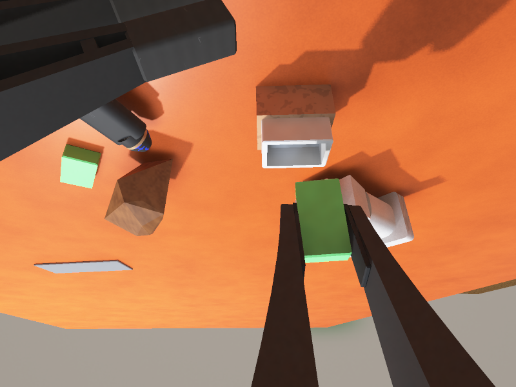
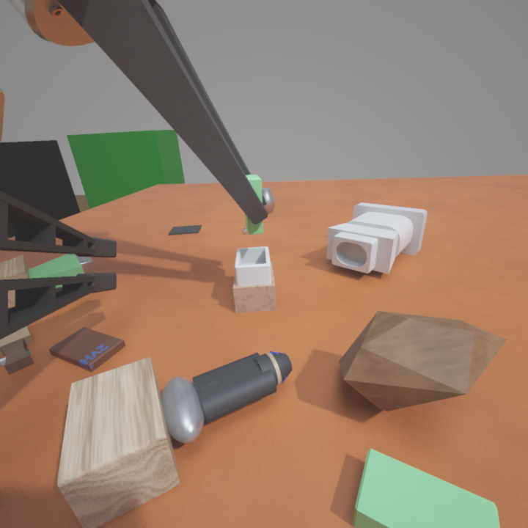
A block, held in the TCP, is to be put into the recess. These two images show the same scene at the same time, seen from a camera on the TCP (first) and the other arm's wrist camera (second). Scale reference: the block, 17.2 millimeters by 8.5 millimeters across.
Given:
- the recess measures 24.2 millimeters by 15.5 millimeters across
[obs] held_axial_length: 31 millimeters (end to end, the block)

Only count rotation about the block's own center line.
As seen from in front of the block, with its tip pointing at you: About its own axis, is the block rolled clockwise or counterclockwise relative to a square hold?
clockwise
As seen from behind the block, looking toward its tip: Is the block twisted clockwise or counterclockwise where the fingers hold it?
counterclockwise
